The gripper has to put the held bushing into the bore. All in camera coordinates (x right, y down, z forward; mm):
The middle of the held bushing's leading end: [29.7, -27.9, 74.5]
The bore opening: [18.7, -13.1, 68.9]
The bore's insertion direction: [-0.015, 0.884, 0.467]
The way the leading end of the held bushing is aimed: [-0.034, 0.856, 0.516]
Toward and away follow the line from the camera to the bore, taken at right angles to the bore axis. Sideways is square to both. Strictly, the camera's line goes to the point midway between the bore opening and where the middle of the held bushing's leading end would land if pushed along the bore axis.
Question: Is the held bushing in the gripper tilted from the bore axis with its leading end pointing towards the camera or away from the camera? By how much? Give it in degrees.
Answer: away, 3 deg

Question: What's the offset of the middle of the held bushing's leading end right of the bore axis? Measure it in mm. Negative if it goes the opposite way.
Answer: 7

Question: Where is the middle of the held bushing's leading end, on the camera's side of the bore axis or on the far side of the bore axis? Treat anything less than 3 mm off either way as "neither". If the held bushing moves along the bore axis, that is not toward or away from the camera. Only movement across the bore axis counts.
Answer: far side
